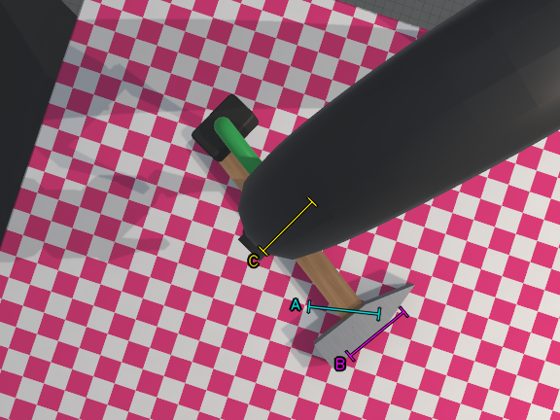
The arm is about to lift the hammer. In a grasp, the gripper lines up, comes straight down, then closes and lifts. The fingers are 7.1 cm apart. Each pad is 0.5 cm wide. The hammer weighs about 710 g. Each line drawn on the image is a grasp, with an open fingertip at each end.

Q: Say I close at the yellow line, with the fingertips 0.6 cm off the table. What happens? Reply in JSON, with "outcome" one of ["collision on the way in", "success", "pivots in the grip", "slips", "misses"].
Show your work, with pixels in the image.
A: Open fingertips: (263, 250) and (312, 201)
Way in: clear.
The fingers overlap it by 1.6 cm from their tips.
Width at the pads: 2.7 cm
Once gripped, the pads press on it about 5° from head-on.
Weight: about 710 g
Center of mass: (350, 314), 10.9 cm horizontally from the middle of where it's gripped
That's more twist than the pads can resist.
Answer: {"outcome": "pivots in the grip"}
